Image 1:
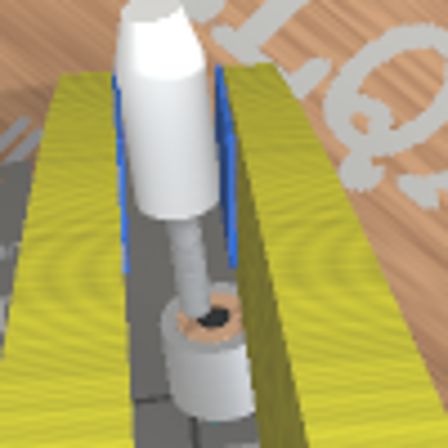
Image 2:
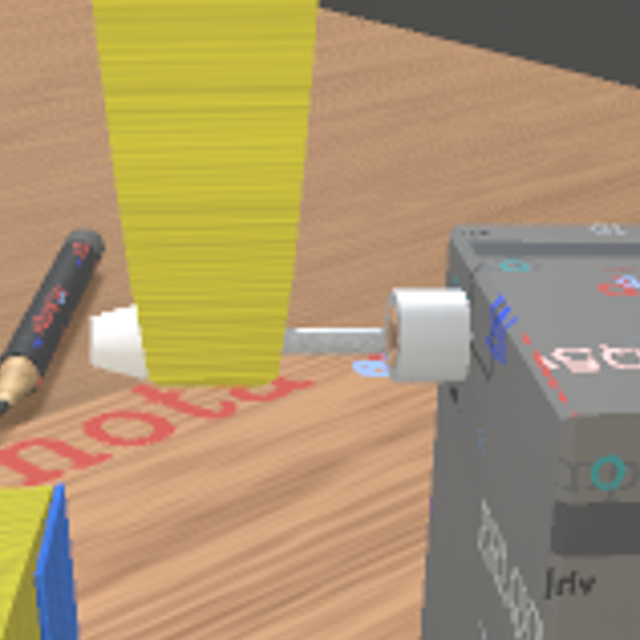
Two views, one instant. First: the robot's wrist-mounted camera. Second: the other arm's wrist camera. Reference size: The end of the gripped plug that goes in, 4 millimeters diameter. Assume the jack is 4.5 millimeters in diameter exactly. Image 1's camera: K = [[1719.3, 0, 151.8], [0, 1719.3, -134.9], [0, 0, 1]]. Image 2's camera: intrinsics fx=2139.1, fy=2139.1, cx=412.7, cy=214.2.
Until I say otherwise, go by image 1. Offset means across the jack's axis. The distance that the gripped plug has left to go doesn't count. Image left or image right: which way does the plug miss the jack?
Image left

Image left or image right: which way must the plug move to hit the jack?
Image right

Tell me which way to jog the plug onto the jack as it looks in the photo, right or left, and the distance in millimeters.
Right, 2.1 millimeters
